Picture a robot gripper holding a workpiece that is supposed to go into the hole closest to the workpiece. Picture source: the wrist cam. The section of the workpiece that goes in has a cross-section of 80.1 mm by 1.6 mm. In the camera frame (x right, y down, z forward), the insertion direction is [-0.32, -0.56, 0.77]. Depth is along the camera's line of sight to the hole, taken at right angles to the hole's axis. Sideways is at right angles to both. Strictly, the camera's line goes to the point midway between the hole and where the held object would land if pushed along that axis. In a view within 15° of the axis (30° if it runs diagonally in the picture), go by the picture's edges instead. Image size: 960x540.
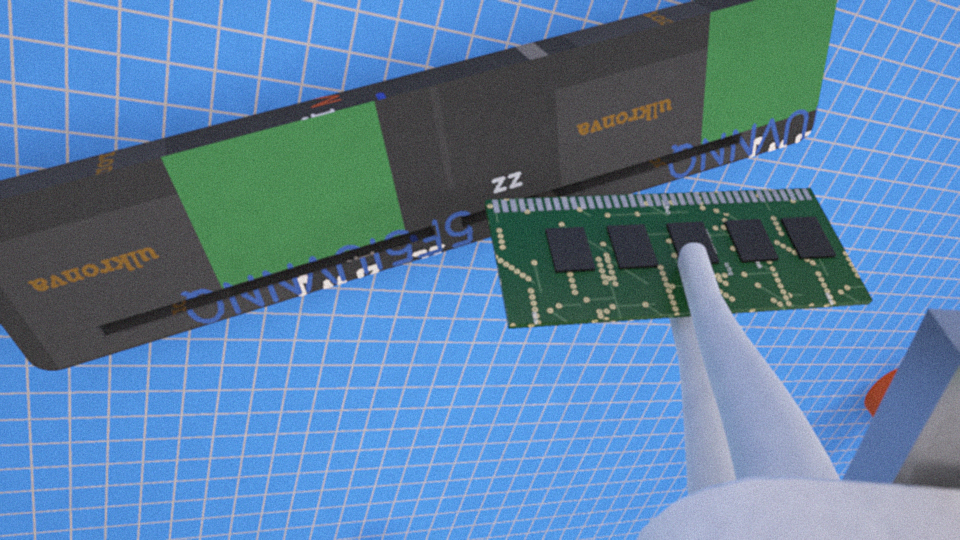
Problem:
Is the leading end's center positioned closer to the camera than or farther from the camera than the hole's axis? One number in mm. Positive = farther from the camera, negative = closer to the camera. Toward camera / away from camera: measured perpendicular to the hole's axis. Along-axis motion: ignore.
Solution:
-6
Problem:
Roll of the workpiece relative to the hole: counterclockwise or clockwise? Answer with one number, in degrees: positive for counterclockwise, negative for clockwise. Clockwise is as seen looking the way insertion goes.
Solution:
-9.2
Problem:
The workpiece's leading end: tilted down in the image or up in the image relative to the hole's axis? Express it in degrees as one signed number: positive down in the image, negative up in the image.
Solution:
-20.0
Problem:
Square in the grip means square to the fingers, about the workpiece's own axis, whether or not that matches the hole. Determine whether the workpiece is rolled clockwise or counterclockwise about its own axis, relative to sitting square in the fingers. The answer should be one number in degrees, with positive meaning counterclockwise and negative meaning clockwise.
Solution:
-1.6
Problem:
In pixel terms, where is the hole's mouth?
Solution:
(607, 178)
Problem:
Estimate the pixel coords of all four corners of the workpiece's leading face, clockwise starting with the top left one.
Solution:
(493, 198), (803, 187), (800, 191), (492, 203)
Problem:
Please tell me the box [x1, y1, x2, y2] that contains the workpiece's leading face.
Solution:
[492, 187, 803, 203]
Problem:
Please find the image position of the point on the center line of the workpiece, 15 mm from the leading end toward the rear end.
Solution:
(672, 245)
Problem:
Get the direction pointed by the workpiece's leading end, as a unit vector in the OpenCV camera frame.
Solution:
[-0.14, -0.80, 0.58]
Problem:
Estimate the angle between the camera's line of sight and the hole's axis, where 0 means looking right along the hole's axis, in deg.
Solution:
40.4°
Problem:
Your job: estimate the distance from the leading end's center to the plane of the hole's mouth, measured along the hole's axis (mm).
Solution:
23 mm
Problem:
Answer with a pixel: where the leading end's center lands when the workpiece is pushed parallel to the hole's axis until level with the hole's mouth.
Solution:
(608, 153)
